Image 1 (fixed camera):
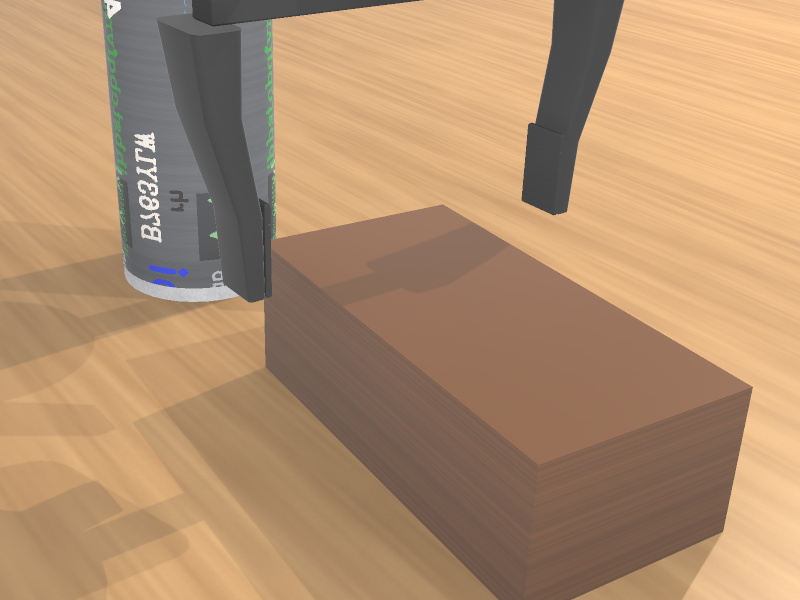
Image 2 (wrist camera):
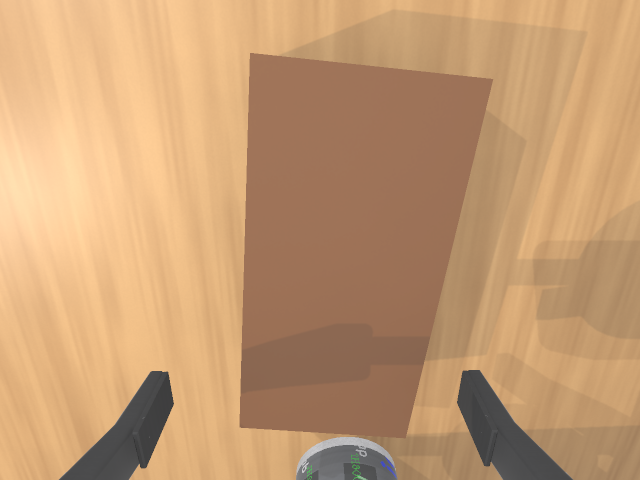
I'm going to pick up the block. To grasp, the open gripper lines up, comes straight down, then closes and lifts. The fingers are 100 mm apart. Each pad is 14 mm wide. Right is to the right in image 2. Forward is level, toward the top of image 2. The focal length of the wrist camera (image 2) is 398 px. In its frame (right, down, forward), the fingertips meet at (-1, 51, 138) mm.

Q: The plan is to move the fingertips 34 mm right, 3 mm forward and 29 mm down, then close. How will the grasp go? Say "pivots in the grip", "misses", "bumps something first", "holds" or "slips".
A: bumps something first

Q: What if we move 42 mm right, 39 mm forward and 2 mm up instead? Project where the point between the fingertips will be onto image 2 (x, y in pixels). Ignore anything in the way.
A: (452, 291)

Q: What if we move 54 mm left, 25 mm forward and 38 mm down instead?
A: (185, 272)

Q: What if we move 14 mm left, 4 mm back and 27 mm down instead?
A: (281, 346)

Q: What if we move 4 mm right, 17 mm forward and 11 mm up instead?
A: (329, 370)

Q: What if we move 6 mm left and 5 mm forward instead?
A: (298, 374)

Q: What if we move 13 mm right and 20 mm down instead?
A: (349, 349)
